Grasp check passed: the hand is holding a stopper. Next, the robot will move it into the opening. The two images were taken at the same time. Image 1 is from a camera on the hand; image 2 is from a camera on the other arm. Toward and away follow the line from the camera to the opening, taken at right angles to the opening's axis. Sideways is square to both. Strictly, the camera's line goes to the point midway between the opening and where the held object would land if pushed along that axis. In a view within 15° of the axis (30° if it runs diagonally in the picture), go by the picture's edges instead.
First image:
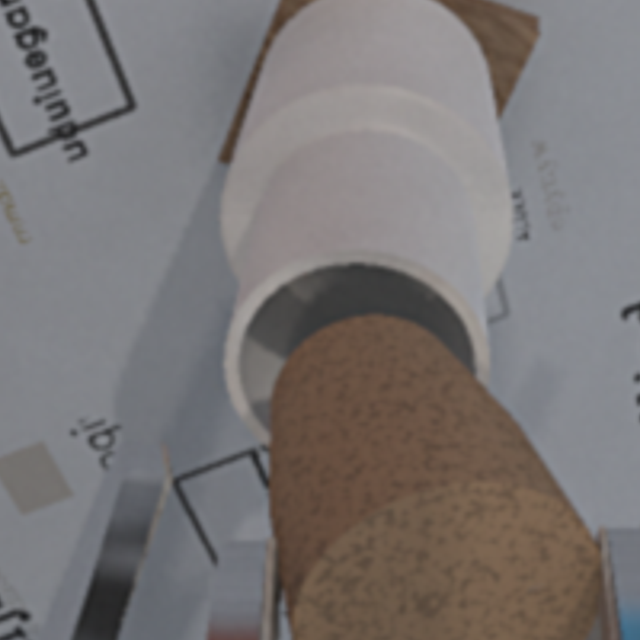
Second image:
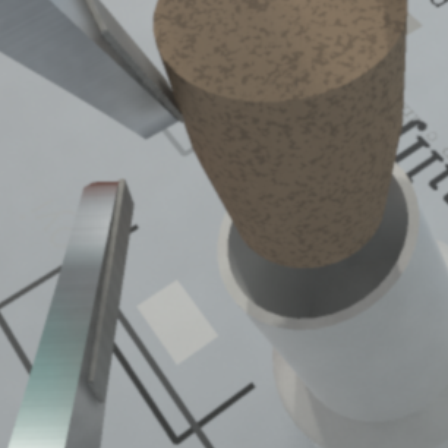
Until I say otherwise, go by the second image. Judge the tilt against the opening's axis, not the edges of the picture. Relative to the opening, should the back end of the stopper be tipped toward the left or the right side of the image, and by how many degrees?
Toward the left side, 13 degrees
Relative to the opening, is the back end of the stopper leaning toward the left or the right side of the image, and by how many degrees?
Toward the right side, 13 degrees
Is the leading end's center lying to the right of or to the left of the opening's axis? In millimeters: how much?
1.3 mm right
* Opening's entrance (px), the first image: (357, 370)
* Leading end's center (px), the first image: (365, 400)
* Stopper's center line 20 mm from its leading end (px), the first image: (399, 487)
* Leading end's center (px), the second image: (309, 202)
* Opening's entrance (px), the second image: (316, 228)
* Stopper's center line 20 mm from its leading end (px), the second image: (297, 123)
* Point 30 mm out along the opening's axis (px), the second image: (256, 132)
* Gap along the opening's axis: 7.9 mm
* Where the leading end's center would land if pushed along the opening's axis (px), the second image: (323, 225)
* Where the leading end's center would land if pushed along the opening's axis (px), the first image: (366, 370)
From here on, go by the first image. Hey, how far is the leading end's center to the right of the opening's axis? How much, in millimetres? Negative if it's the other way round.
1.3
